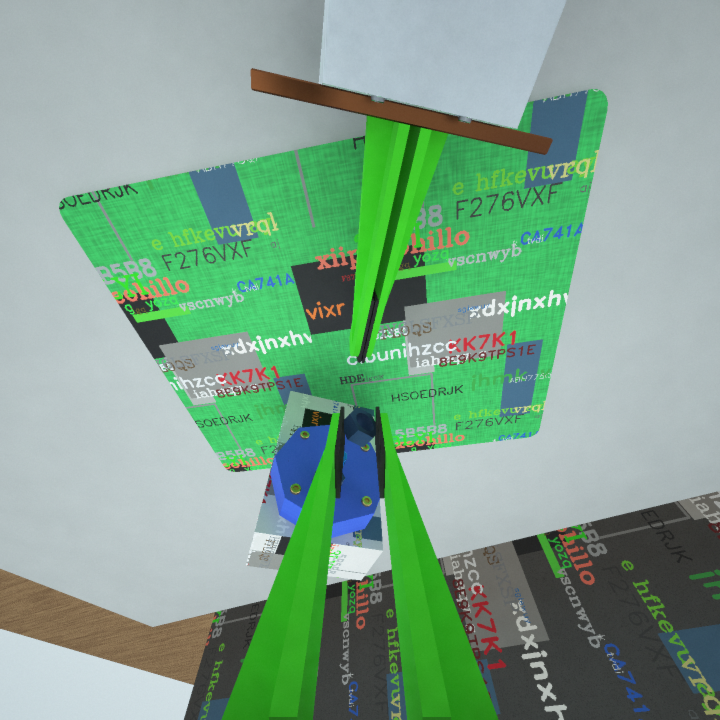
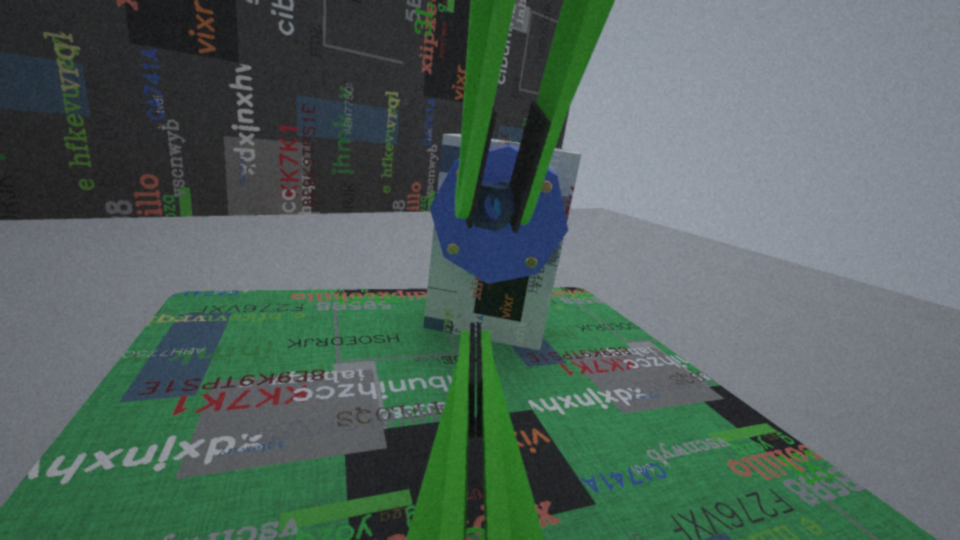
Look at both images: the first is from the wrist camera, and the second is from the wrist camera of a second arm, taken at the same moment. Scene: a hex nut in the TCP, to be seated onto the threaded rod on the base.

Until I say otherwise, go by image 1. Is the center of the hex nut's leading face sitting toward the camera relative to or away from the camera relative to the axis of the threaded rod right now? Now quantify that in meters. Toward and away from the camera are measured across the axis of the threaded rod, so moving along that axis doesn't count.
0.003 m toward

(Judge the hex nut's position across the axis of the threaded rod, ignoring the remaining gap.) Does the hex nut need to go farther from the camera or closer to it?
Farther from the camera, by 3 mm.

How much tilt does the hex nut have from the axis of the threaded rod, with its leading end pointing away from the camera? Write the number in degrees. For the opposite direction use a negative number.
-7

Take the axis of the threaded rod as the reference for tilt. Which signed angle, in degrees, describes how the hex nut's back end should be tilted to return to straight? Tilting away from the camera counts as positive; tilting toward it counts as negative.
-7°

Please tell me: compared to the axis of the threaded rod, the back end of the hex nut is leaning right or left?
right

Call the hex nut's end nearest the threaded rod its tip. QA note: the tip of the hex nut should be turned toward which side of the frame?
Right

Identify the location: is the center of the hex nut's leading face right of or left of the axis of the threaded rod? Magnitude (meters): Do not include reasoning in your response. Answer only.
0.003 m right

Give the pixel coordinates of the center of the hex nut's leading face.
(354, 431)

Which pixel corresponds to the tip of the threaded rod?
(338, 454)

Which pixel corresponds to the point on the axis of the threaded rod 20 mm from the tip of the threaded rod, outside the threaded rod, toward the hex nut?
(349, 430)

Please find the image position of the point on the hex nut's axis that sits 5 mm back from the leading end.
(360, 425)

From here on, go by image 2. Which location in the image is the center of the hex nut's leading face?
(497, 205)

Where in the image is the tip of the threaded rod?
(504, 205)

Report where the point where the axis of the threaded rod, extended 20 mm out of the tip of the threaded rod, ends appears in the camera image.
(500, 213)

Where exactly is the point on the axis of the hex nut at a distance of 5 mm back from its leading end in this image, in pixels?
(491, 207)

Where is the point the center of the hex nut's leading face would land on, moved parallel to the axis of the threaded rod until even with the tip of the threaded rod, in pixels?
(501, 196)

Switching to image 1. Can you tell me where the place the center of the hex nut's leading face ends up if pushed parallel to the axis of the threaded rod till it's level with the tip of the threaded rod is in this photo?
(341, 461)
